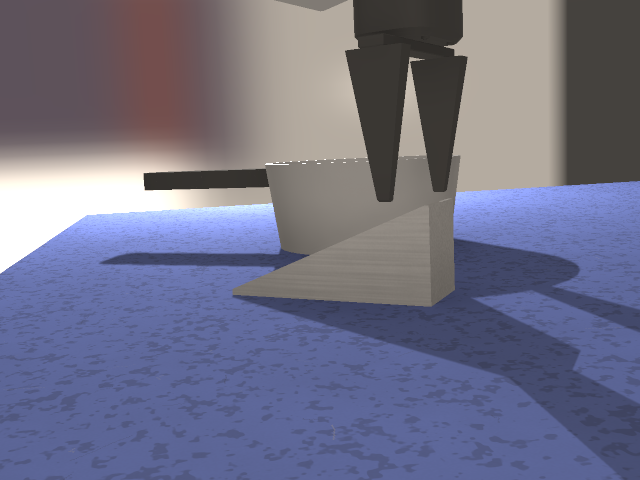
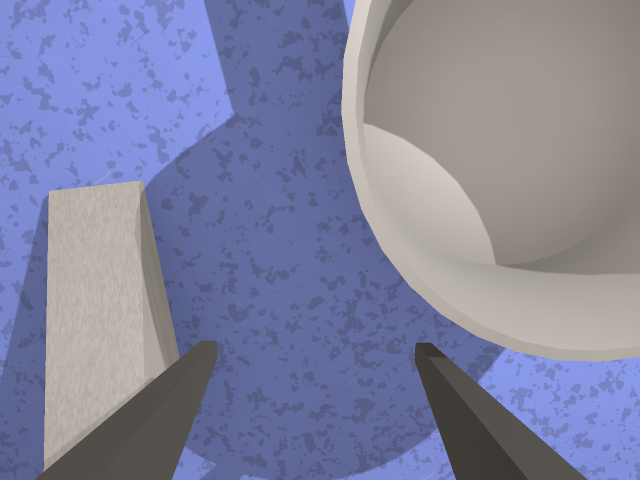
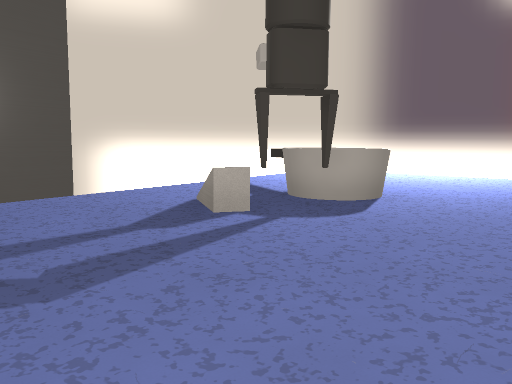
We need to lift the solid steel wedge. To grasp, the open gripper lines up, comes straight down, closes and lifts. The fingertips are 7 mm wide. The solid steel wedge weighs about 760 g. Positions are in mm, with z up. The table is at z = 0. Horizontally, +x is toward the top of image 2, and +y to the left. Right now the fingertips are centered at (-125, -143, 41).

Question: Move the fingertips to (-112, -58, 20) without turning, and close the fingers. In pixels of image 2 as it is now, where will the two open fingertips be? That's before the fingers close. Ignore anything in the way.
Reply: (12, 290) and (187, 292)

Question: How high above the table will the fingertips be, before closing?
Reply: 20 mm

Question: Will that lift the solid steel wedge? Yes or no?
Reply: No

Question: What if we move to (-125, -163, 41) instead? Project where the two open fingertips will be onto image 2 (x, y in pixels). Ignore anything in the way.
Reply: (276, 348) and (474, 350)

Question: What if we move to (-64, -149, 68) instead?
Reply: (201, 169) and (481, 172)

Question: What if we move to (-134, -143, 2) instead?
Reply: (240, 323) and (392, 324)

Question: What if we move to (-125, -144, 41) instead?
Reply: (220, 348) and (418, 350)

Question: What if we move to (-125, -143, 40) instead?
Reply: (217, 347) and (414, 349)

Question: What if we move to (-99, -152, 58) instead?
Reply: (229, 291) and (467, 293)
